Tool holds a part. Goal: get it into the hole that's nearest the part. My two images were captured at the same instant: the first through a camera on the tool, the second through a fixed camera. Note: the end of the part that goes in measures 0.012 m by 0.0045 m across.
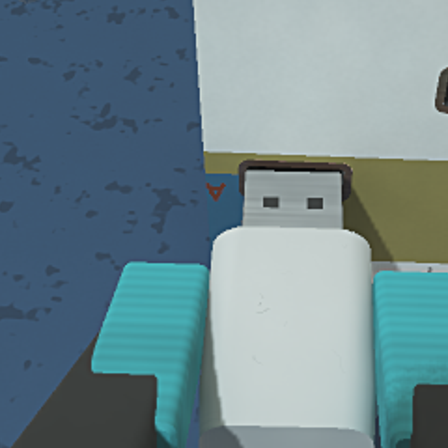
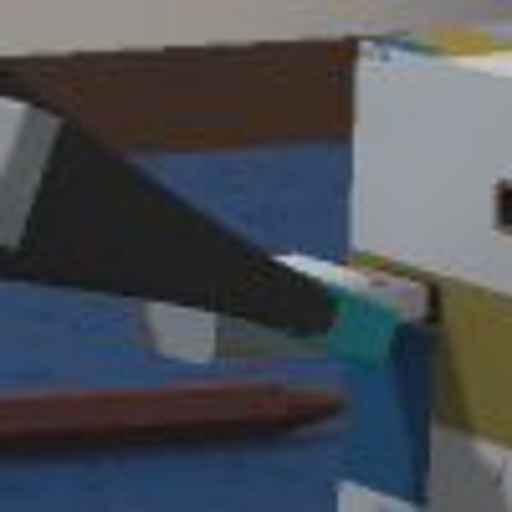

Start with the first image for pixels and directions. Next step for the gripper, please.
Move the part 0.8 mm away from the camera. Then push it straight in.

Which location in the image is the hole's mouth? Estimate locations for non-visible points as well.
(295, 181)

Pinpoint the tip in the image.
(293, 183)

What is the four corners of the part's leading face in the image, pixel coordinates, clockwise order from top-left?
(245, 169), (341, 171), (339, 197), (246, 194)

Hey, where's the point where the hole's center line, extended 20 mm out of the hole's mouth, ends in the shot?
(289, 304)

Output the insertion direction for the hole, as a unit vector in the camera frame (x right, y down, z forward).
[0.03, -0.78, 0.63]

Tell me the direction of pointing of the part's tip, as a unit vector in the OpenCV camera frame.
[0.02, -0.77, 0.64]

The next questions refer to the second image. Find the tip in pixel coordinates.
(397, 292)

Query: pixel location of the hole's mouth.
(405, 298)

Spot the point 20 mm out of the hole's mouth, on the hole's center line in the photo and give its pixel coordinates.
(289, 313)

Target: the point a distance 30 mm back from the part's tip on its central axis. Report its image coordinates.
(223, 312)

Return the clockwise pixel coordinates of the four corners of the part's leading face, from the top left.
(368, 266), (429, 284), (428, 319), (366, 300)

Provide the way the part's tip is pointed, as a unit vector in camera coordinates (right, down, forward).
[0.82, 0.01, 0.57]

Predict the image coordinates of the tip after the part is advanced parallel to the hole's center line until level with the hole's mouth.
(405, 291)

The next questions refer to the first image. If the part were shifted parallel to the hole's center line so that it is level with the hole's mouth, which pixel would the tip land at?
(293, 176)

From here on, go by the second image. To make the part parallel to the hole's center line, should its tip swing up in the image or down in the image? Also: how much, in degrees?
up, 1°
